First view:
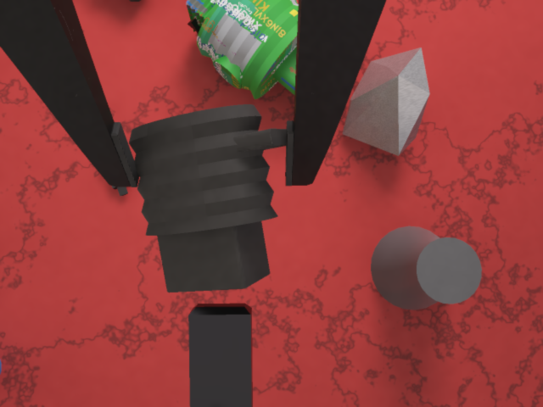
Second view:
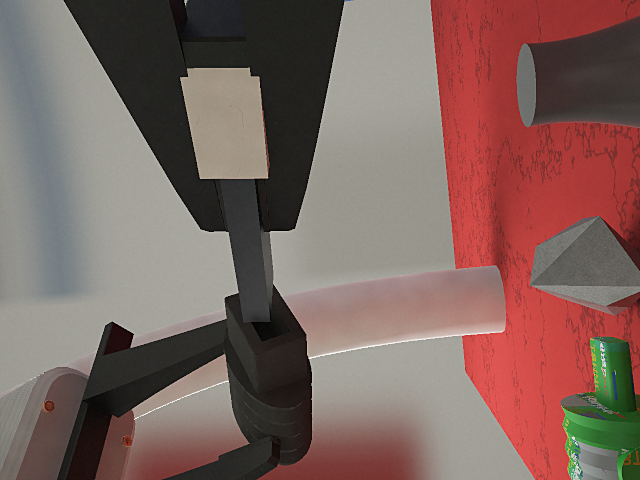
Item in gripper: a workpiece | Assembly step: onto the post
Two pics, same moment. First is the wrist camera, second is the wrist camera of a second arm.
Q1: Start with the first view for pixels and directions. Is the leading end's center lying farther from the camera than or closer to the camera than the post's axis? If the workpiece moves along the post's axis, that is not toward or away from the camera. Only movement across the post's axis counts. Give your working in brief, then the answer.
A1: The first view: leading end at (219, 283), post at (220, 304)
The second view: leading end at (263, 315), post at (259, 301)
Let g be the gap along the axis, d the offset away from the first view's camera, and s the offset to the right in the first view
s ≈ -0.4 mm
In the first view it looks 5.8 mm out along the axis: 0.97 g + 0.24 d = 5.8
In the second view it looks 0.7 mm across the axis (right is positive): 0.96 d + 0.27 s = 0.7
Solving: g = 5.8 mm, d = 0.8 mm
Final answer: farther

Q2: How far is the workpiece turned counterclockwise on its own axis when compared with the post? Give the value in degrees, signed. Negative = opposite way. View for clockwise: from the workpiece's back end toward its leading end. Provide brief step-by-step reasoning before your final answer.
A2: Across its leading end, its midline runs from (182, 285) to (259, 281)
Matched to the post, that would run from (174, 290) to (264, 276)
So it's rolled about 26° clockwise
Final answer: -26

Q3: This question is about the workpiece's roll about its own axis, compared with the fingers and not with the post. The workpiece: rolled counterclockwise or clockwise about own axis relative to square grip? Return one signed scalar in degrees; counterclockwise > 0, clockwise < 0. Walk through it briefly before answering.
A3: Across its leading end, its midline runs from (182, 285) to (259, 281)
Square in the fingers, that would run from (174, 290) to (264, 276)
So it's rolled about 26° clockwise
Final answer: -26

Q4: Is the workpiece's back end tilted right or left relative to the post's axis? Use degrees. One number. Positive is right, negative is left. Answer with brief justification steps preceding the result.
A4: Leading end at (219, 283)
30 mm back along its center line: (200, 175)
If it were straight, that would be at (217, 174)
The difference has a component of 17.3 px left
At about 3.71 px/mm, that's 17.3 / 3.71 = 4.7 mm
Its back end leans asin(4.7 / 30) = 9° that way, so its leading end points right
Final answer: -9
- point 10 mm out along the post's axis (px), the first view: (220, 268)
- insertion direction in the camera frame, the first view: [0.01, 1.00, 0.04]
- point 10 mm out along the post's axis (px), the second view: (262, 323)
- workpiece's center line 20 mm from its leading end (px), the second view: (267, 364)
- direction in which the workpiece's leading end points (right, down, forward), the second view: [0.01, -0.81, -0.59]
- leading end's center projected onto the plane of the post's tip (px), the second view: (262, 302)
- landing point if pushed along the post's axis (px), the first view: (219, 304)
